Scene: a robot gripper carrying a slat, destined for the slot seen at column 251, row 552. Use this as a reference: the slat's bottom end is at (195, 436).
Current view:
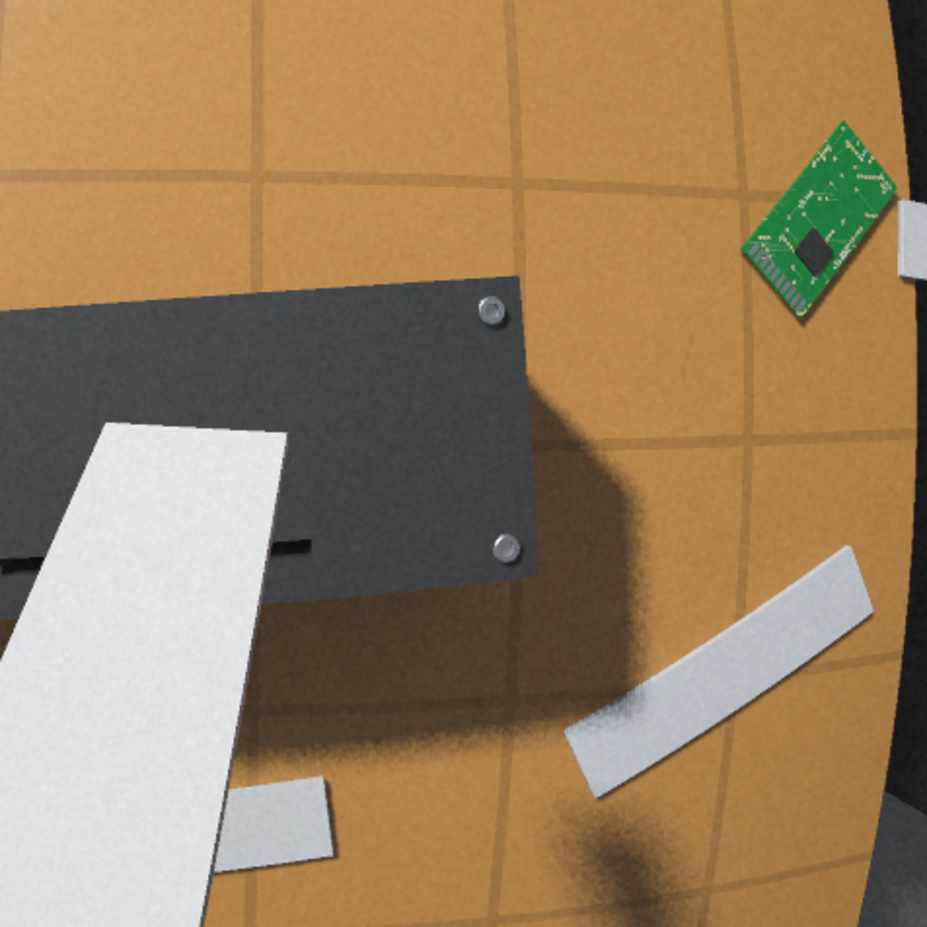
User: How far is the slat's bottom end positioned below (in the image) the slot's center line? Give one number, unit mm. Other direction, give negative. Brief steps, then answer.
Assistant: Tip at (195, 436), slot at (251, 552)
Gap along the axis ≈ 55.8 mm
Pushed straight in, it lands at (198, 415)
Its miss has a component of 137.0 px toward the top of the picture
Scale that way ≈ 6.25 px/mm
Offset = 137.0 / 6.25 = 21.9 mm
Answer: -21.9
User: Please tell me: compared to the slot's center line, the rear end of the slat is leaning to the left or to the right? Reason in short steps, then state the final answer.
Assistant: Tip at (195, 436)
50 mm back along its center line: (74, 835)
If it were straight, that would be at (188, 487)
The difference has a component of 130.1 px to the left
At about 16.46 px/mm, that's 130.1 / 16.46 = 7.9 mm
Its rear end leans asin(7.9 / 50) = 9° that way, so its tip points to the right
Answer: Left
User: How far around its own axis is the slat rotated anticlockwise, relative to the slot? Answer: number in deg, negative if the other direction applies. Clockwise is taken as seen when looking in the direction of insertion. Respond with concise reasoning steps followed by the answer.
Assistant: Across its tip, its midline runs from (107, 430) to (287, 441)
Matched to the slot, that would run from (108, 436) to (286, 435)
So it's rolled about 5° clockwise
Answer: -5
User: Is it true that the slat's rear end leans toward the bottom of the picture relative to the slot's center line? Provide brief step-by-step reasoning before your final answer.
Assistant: Tip at (195, 436)
50 mm back along its center line: (74, 835)
If it were straight, that would be at (188, 487)
The difference has a component of 383.5 px toward the bottom of the picture
At about 15.52 px/mm, that's 383.5 / 15.52 = 24.7 mm
Its rear end leans asin(24.7 / 50) = 30° that way, so its tip points toward the top of the picture
Answer: Yes
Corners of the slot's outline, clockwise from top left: (189, 548), (311, 538), (312, 556), (190, 565)
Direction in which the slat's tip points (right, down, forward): [0.14, -0.45, 0.88]
